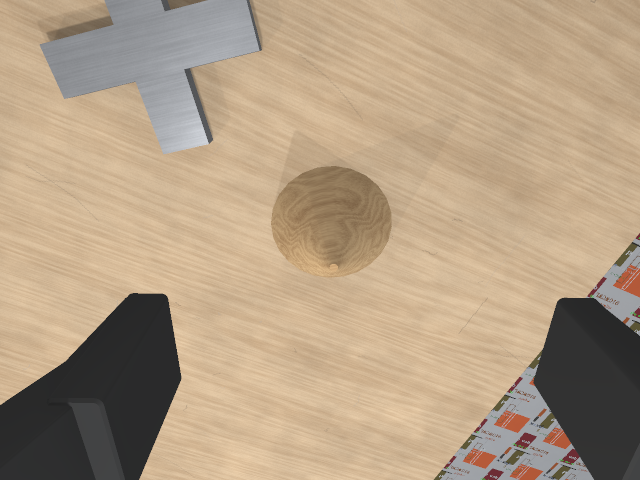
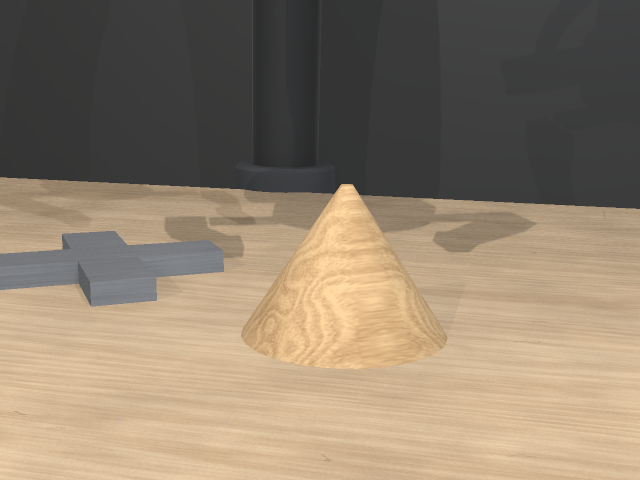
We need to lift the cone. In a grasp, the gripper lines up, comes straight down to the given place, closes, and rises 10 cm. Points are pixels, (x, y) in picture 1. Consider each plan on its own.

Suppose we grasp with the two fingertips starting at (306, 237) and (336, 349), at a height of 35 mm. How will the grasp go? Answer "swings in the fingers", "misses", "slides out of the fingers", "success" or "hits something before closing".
hits something before closing

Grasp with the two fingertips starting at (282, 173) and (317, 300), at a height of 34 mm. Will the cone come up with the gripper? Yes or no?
No

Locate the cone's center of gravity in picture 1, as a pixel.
(332, 234)
